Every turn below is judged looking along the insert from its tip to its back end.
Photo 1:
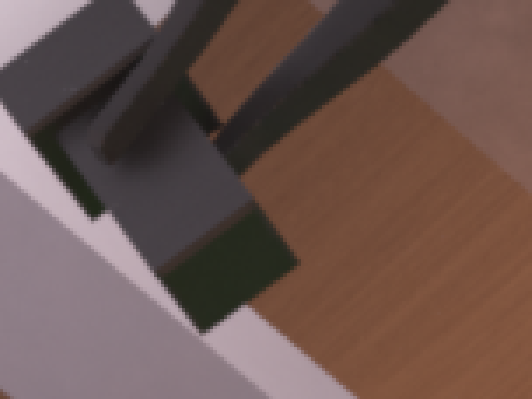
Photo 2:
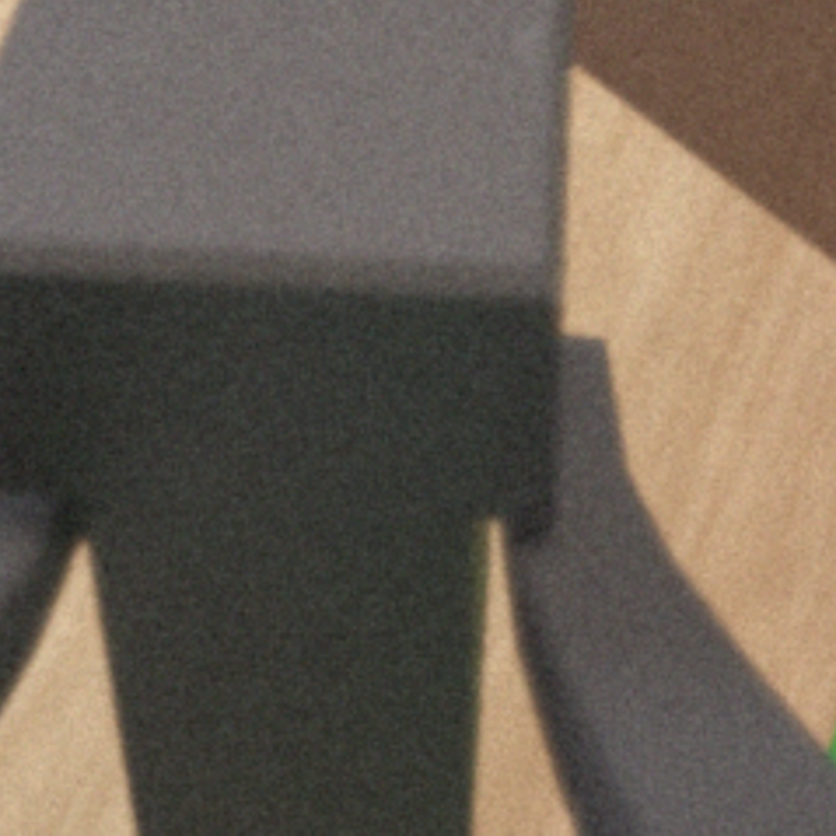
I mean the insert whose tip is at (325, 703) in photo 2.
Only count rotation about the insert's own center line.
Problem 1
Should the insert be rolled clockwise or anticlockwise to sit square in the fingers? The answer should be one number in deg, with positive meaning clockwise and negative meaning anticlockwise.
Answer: 4

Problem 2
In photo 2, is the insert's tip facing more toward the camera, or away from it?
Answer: Away
